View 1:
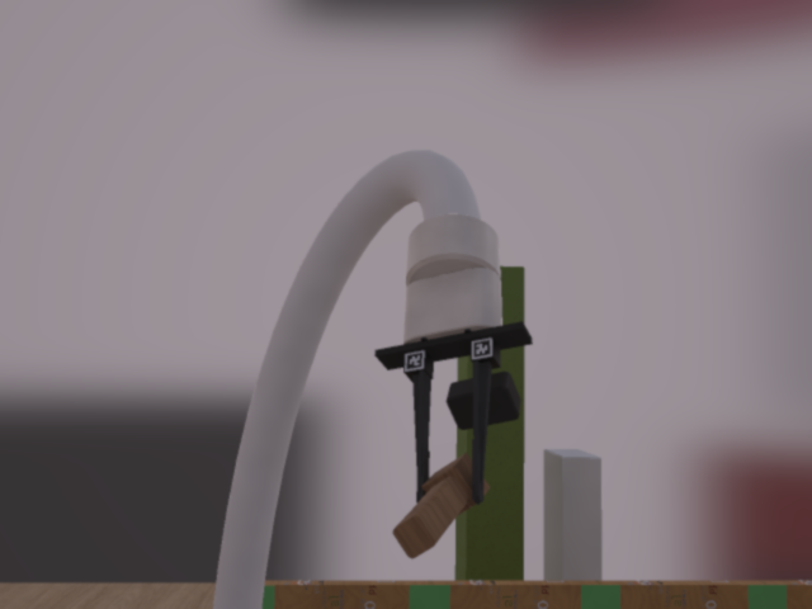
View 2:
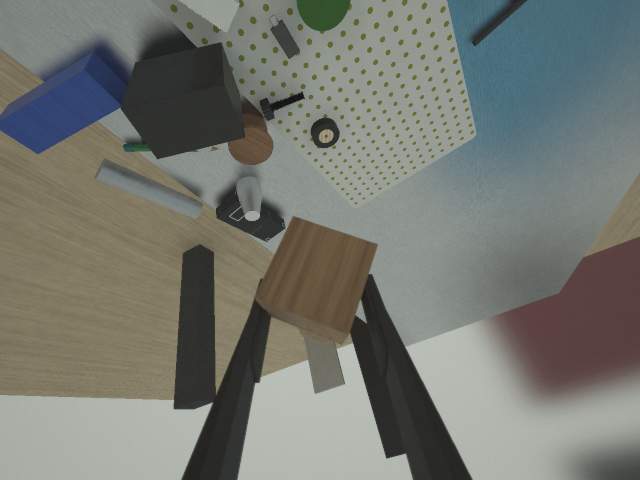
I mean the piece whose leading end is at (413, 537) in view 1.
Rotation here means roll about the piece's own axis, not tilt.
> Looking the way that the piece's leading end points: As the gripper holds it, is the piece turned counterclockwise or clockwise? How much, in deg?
23° clockwise
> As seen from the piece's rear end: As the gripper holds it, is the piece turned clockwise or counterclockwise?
Clockwise
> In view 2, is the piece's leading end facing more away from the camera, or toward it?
Away
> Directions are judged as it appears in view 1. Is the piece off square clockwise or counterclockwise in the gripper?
Counterclockwise
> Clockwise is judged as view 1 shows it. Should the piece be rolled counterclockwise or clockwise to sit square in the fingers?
Clockwise
